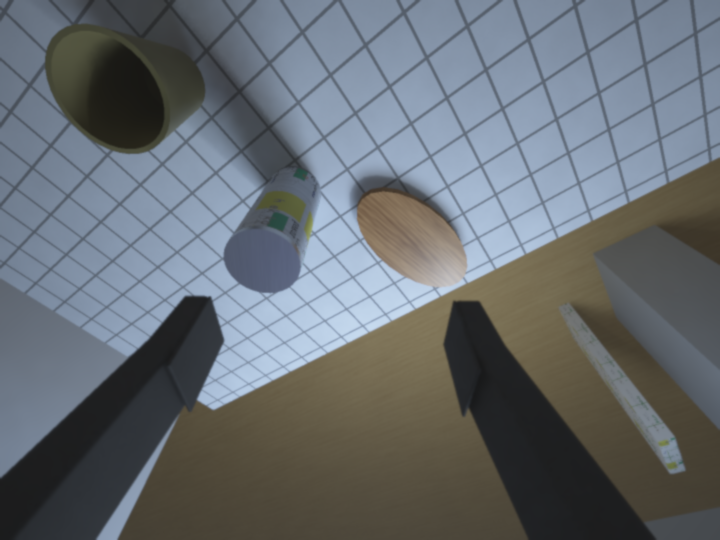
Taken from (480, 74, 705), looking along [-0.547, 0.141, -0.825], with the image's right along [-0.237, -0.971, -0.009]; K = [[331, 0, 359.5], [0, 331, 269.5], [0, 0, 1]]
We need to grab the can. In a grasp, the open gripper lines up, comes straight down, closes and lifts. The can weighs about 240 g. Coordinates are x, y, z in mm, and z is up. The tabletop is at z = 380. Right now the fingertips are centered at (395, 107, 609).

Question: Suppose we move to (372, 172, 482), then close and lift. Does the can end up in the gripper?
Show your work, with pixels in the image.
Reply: Open fingertips: (215, 242) and (331, 244)
Their height above the table: 102 mm
Way in: clear.
The fingers overlap it by 32 mm from their tips.
Width at the pads: 52 mm
Once gripped, the pads press on it head-on.
Weight: about 240 g
Center of mass: (282, 220), 3 mm horizontally from the middle of where it's gripped
The pads can hold that.
Answer: Yes

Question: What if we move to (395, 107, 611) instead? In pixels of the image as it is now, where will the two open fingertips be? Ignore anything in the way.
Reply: (217, 321) and (448, 325)

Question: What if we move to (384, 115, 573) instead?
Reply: (241, 288) and (419, 291)

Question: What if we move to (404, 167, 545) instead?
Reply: (156, 248) and (315, 251)

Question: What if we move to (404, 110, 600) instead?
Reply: (210, 289) and (433, 293)

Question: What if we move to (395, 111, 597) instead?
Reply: (220, 301) and (432, 305)

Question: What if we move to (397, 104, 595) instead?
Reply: (234, 291) and (446, 295)

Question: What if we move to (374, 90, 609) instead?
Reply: (279, 348) and (493, 352)

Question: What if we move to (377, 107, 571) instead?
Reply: (261, 294) and (435, 297)
